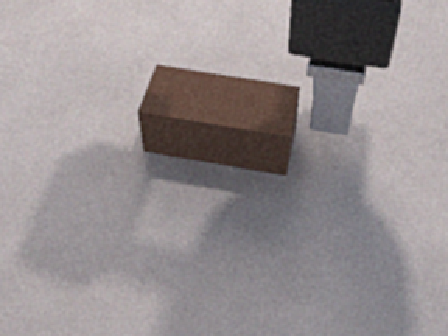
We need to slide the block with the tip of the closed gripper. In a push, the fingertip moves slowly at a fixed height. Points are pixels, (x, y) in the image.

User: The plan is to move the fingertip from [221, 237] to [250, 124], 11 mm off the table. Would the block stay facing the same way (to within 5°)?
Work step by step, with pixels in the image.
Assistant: In the image, it goes mostly up.
The center of mass is at [220, 119]. Projected to the push's height, it's at [220, 126].
The push's line passes right of the center of mass.
Pushing up, right of the center of mass, turns it counterclockwise.
Answer: No
